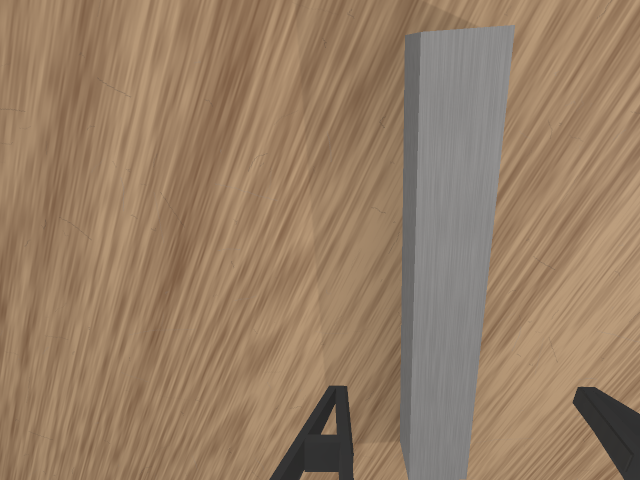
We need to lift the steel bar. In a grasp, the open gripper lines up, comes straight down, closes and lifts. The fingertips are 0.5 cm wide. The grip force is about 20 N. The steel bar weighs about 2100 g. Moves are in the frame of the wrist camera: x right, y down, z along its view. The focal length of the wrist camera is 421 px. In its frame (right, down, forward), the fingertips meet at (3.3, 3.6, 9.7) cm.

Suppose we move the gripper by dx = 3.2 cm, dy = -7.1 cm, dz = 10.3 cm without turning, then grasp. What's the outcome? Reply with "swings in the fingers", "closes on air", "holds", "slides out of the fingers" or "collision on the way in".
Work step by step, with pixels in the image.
Open fingertips: (401, 165) and (511, 167)
Their height above the table: 0.8 cm
Way in: clear.
The fingers overlap it by 2.2 cm from their tips.
Width at the pads: 3.5 cm
Once gripped, the pads press on it head-on.
Weight: about 2100 g
Center of mass: (440, 293), 6.6 cm horizontally from the middle of where it's gripped
That's more twist than the pads can resist.
Answer: swings in the fingers
